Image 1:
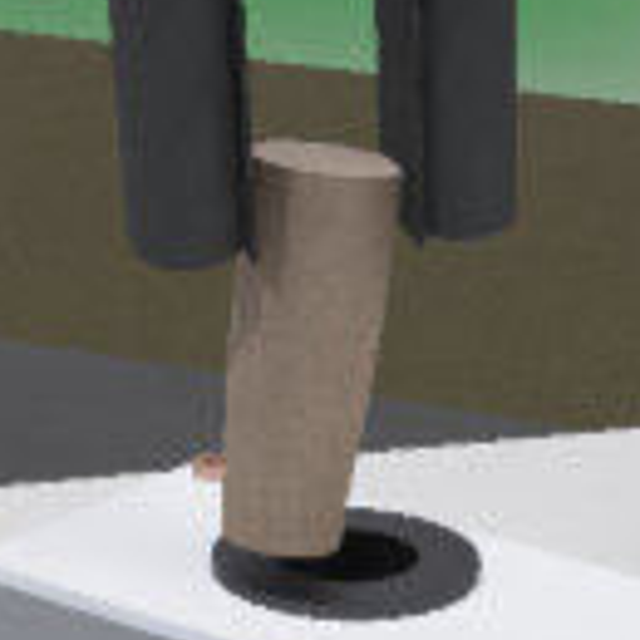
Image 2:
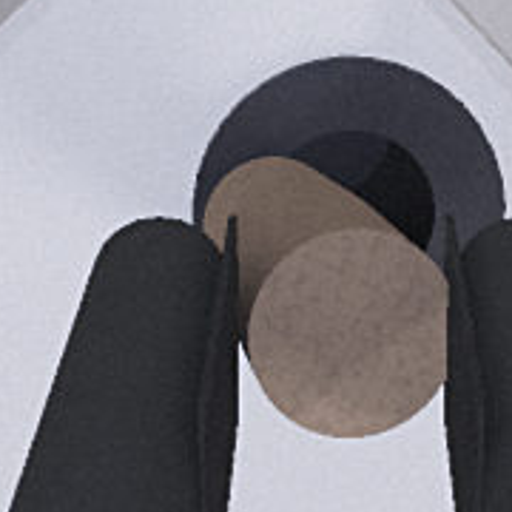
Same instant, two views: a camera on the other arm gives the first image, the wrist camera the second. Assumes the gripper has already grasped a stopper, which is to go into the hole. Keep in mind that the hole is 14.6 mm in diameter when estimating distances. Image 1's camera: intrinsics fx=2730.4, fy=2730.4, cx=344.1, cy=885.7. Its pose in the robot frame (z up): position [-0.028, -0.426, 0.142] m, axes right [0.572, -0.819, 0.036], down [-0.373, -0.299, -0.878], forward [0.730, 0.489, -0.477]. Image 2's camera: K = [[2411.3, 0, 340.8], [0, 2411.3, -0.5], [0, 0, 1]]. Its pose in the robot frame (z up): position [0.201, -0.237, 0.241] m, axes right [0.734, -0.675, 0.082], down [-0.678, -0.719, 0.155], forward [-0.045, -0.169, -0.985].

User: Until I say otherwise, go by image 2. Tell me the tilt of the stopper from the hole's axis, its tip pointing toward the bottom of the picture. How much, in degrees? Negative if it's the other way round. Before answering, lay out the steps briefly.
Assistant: Tip at (272, 225)
30 mm back along its center line: (337, 311)
If it were straight, that would be at (294, 329)
The difference has a component of 15.4 px toward the top of the picture
At about 13.53 px/mm, that's 15.4 / 13.53 = 1.1 mm
Its rear end leans asin(1.1 / 30) = 2° that way, so its tip points toward the bottom of the picture
So: 2
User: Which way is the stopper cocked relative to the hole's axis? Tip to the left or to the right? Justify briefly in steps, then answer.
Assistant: Tip at (272, 225)
30 mm back along its center line: (337, 311)
If it were straight, that would be at (294, 329)
The difference has a component of 42.8 px to the right
At about 13.96 px/mm, that's 42.8 / 13.96 = 3.1 mm
Its rear end leans asin(3.1 / 30) = 6° that way, so its tip points to the left
So: Left
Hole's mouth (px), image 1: (346, 554)
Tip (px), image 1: (279, 536)
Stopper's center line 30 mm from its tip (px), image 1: (317, 228)
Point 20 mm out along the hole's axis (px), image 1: (353, 356)
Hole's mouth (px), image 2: (350, 213)
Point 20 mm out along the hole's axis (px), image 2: (372, 277)
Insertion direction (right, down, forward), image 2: [-0.08, -0.15, 0.98]
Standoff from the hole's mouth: 2.3 mm
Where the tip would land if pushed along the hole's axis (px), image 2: (270, 218)
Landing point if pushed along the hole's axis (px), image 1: (279, 558)
